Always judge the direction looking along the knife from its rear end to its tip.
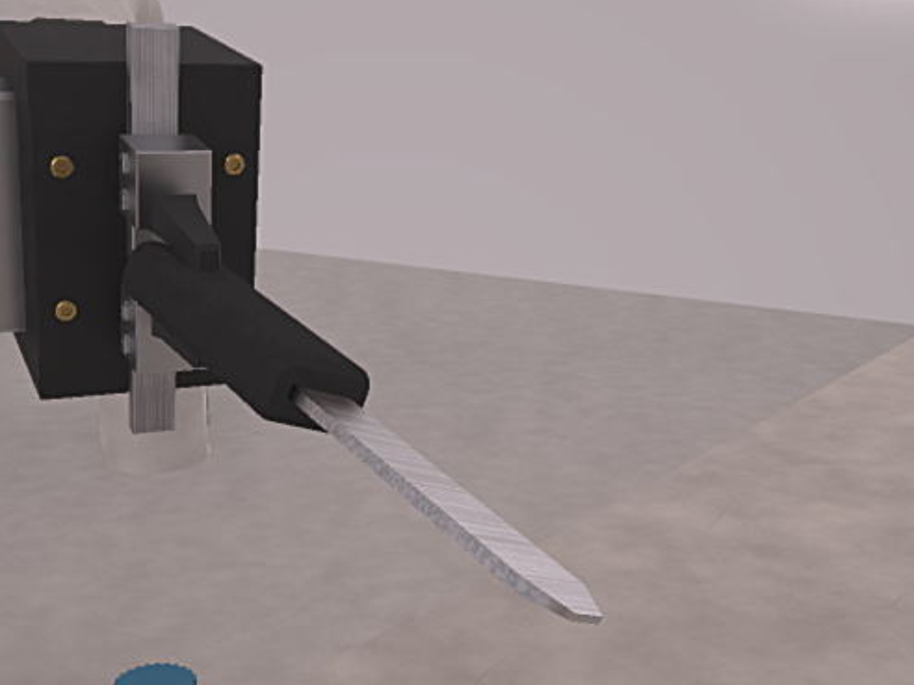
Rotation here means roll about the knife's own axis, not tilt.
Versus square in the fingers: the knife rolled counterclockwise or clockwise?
counterclockwise
